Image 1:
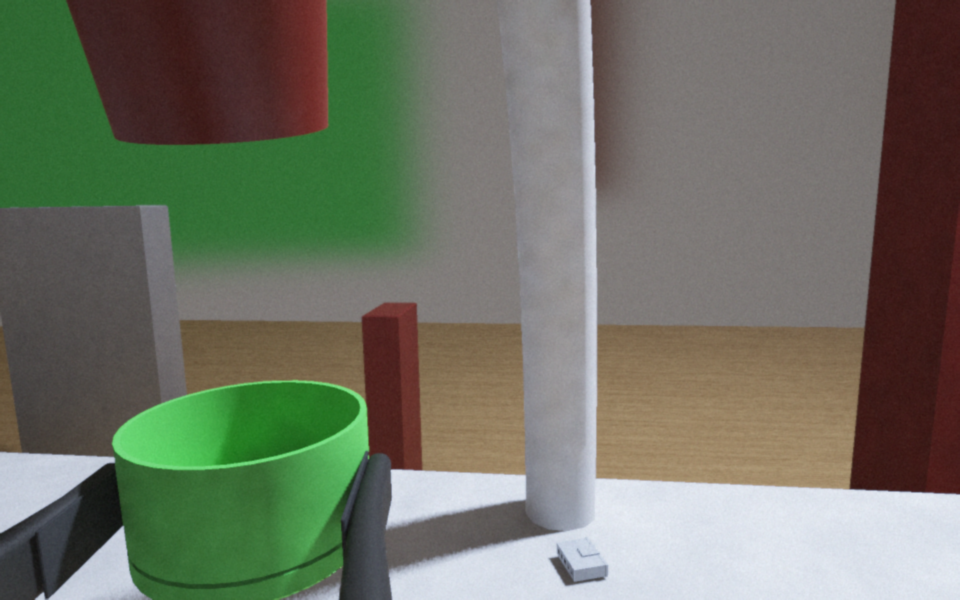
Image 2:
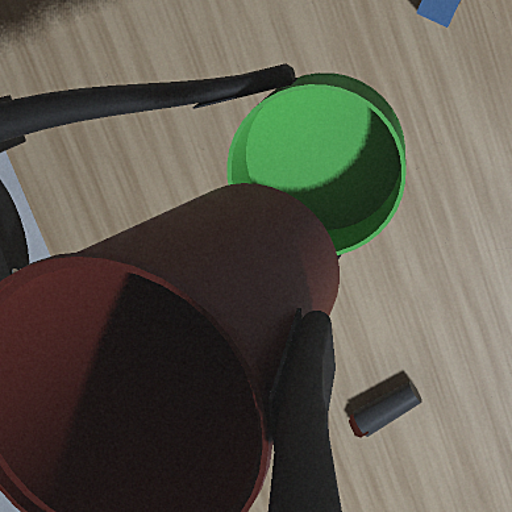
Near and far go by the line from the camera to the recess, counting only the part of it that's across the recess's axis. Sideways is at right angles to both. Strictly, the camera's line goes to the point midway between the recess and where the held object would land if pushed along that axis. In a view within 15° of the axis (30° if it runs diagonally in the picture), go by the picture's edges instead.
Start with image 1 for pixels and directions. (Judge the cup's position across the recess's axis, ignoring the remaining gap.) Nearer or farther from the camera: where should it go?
farther
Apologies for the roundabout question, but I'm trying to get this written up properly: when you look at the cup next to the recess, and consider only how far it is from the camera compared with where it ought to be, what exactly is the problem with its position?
It's too close to the camera
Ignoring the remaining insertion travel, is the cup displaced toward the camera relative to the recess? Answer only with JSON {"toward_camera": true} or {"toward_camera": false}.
{"toward_camera": true}
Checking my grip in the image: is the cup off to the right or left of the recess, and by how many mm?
Right, 0.9 mm
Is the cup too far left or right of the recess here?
right
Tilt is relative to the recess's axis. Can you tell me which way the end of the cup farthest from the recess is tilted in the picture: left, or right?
Left
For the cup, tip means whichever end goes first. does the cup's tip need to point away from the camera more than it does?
no
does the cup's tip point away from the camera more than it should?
yes
